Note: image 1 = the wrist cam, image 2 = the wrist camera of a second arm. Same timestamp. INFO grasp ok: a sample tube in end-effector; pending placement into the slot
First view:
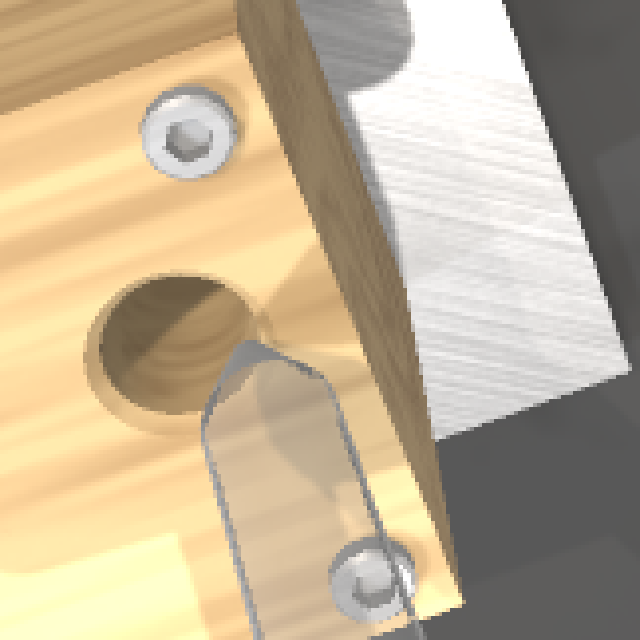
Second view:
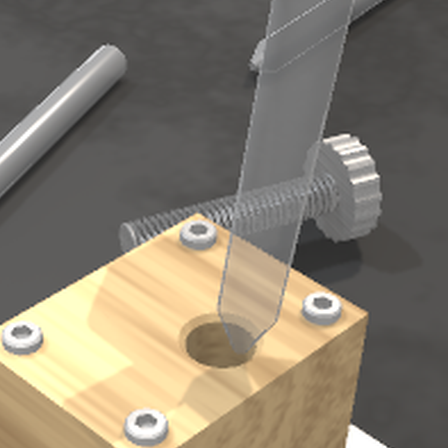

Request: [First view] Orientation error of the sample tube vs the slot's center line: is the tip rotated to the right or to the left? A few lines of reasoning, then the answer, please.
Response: Tip at (248, 354)
20 mm back along its center line: (302, 525)
If it were straight, that would be at (261, 536)
The difference has a component of 41.9 px to the right
At about 16.03 px/mm, that's 41.9 / 16.03 = 2.6 mm
Its rear end leans asin(2.6 / 20) = 7° that way, so its tip points to the left
Answer: left
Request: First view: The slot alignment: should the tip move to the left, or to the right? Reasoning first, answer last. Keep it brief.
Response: Tip at (248, 354), slot at (180, 354)
Gap along the axis ≈ 1.6 mm
Pushed straight in, it lands at (248, 341)
Its miss has a component of 68.1 px to the right
Scale that way ≈ 14.17 px/mm
Offset = 68.1 / 14.17 = 4.8 mm
Answer: left
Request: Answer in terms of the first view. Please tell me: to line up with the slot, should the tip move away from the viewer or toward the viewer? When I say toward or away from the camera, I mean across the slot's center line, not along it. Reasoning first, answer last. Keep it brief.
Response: The first view: tip at (248, 354), slot at (180, 354)
The second view: tip at (240, 348), slot at (221, 339)
Let g be the gap along the axis, d the offset away from the first view's camera, and s the offset to the right in the first view
s ≈ 4.8 mm
In the first view it looks 0.3 mm out along the axis: 0.55 g + 0.83 d - 0.02 s = 0.3
In the second view it looks -1.2 mm out along the axis: 0.76 g - 0.34 d - 0.55 s = -1.2
Solving: g = 1.6 mm, d = -0.6 mm
Answer: away
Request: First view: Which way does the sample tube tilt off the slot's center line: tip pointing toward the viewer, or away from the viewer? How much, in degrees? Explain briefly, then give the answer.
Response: If it were straight, the sample tube would be seen about 34° from end-on
It's seen about 33° from end-on
Its rear end leans 34 - 33 = 1° toward the viewer, so its tip points away from the viewer
Answer: 1 degree away
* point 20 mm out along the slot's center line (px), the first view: (184, 535)
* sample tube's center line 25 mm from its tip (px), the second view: (265, 225)
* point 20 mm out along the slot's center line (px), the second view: (227, 235)
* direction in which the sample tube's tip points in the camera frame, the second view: [-0.10, 0.61, 0.79]
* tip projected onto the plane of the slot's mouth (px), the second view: (239, 356)
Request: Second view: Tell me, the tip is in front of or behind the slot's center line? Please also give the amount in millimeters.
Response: 3.7 mm in front
